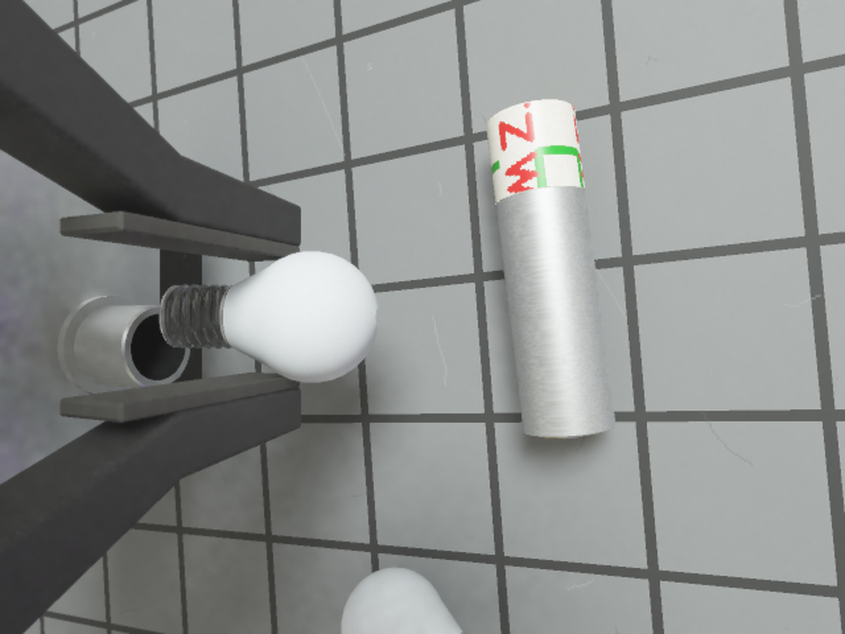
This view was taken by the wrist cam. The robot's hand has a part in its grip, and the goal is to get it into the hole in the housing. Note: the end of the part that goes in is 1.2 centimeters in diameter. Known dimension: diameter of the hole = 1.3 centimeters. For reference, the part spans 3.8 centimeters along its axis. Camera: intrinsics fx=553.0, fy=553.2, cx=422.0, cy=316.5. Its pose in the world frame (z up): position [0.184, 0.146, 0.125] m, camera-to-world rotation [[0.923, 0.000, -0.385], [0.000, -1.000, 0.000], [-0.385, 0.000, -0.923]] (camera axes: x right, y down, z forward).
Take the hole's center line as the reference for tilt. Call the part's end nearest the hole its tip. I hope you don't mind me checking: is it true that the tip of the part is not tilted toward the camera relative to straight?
No
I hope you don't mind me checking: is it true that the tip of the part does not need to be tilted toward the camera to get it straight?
Yes
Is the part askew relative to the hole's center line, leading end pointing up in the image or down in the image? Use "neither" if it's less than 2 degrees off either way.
neither
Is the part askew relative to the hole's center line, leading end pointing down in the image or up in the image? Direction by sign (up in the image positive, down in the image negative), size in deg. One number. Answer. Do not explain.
-0.3
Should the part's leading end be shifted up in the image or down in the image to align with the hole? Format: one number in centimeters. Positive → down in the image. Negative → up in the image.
0.59
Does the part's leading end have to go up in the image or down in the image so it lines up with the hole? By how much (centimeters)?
Down, 0.59 cm
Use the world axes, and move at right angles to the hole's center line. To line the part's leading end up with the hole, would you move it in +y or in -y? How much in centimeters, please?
-y, 0.60 cm
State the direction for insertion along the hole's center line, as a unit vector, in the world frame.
[-1.00, 0.00, 0.00]
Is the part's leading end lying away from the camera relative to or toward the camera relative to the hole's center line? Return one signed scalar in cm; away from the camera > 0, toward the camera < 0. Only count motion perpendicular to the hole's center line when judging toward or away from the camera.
-0.26
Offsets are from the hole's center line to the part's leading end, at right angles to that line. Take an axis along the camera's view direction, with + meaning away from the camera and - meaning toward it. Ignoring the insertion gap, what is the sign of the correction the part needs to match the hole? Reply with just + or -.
+
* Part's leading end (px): x=175, y=316
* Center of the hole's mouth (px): x=159, y=347
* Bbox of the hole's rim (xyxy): [130, 314, 185, 380]
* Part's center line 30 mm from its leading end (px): x=333, y=317
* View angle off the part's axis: 60.5 degrees
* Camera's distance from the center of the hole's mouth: 12.0 cm
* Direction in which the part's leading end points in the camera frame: [-1.00, 0.00, 0.09]
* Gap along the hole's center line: 0.67 cm
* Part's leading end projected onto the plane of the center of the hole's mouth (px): x=149, y=316
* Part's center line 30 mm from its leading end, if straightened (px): x=311, y=316
